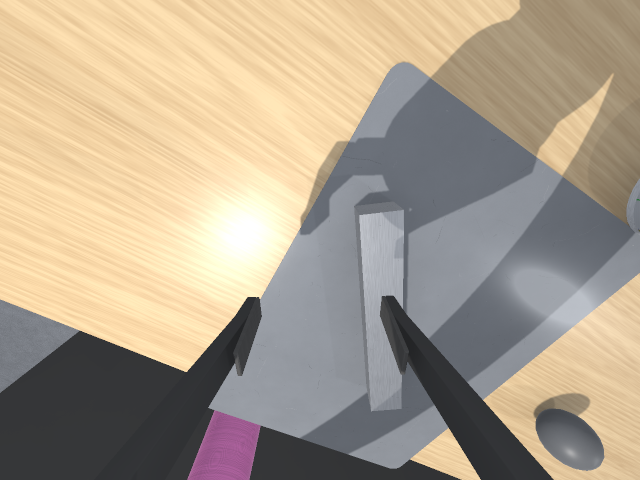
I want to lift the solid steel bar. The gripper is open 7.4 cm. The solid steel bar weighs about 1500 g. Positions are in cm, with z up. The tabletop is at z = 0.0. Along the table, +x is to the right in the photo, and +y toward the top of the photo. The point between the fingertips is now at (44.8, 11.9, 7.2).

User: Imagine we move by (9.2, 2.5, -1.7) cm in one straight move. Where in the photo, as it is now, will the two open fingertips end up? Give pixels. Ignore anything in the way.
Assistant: (405, 258) and (520, 257)

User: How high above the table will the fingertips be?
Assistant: 5.6 cm

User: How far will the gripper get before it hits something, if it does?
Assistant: All the way

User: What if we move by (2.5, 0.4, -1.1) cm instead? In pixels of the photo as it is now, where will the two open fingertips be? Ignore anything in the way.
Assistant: (302, 290) and (415, 289)

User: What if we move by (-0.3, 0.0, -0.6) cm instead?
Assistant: (258, 300) and (373, 299)

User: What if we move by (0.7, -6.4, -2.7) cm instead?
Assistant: (284, 349) and (373, 348)

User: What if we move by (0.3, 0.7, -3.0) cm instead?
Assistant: (274, 273) and (376, 272)
